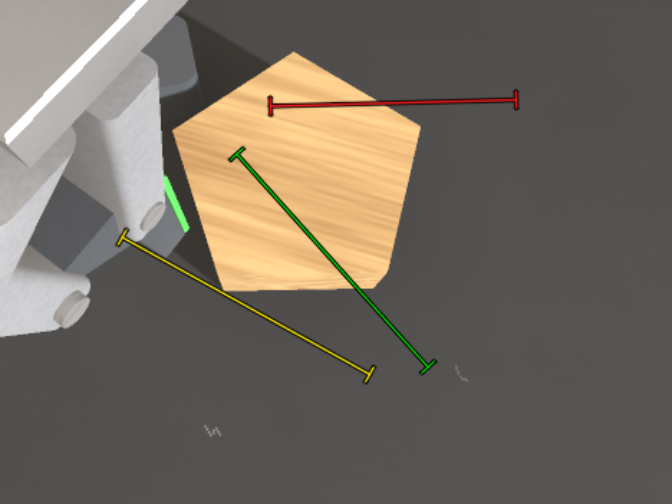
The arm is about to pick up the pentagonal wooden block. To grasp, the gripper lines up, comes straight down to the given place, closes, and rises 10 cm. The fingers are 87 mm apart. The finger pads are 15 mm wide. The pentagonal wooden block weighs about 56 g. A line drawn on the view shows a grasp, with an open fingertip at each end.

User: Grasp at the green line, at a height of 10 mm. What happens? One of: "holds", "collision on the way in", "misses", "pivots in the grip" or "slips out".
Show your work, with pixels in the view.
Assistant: Open fingertips: (236, 154) and (427, 367)
Way in: a finger hits the pentagonal wooden block at (215, 150).
Answer: collision on the way in
